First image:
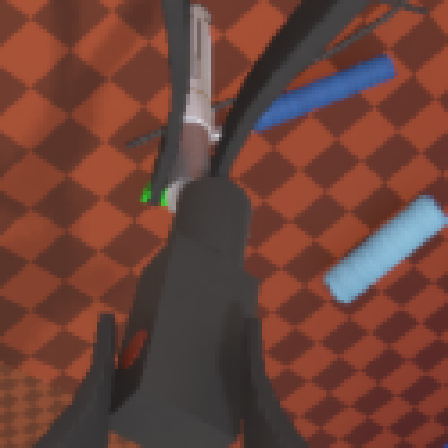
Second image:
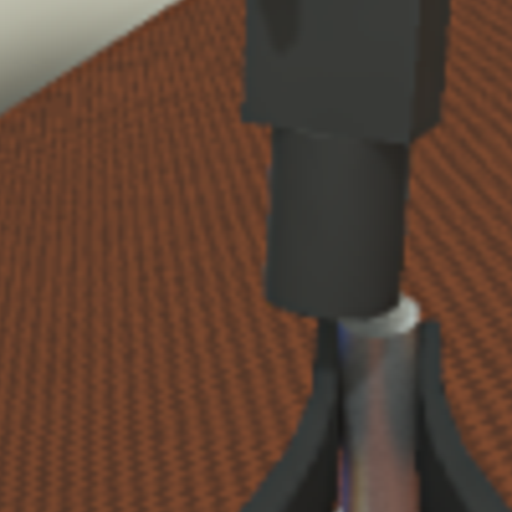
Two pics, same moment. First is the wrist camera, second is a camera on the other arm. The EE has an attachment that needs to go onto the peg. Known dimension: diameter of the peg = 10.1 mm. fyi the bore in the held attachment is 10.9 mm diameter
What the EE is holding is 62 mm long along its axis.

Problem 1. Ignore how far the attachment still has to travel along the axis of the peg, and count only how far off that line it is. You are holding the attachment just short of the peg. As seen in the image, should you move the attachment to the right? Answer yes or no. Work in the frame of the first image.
No

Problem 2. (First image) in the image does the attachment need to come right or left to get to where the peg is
left

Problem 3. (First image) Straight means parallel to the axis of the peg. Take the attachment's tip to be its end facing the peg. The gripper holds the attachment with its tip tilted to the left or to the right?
The tip is tilted to the right.

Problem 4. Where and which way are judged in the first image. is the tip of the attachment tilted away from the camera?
no
